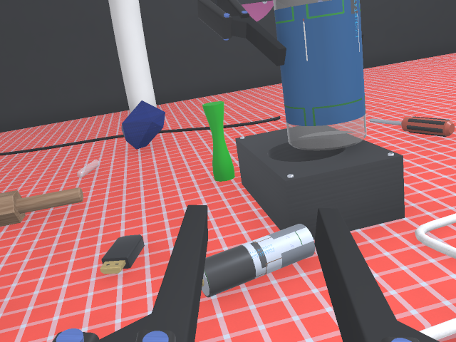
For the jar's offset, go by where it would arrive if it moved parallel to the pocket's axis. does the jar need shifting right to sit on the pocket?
no

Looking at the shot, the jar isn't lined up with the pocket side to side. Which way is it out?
Right

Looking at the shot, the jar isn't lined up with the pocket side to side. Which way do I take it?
Left
